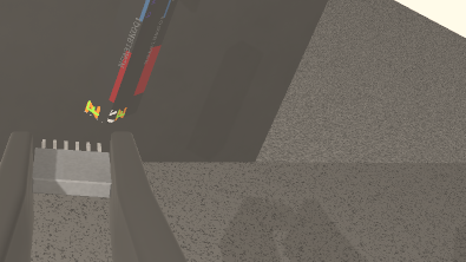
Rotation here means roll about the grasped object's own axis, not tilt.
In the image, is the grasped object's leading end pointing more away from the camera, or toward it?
away

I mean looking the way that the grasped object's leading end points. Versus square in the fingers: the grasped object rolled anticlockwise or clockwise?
clockwise

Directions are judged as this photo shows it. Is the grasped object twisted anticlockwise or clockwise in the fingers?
clockwise

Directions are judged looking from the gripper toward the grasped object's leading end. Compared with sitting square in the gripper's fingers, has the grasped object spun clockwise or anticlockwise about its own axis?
clockwise
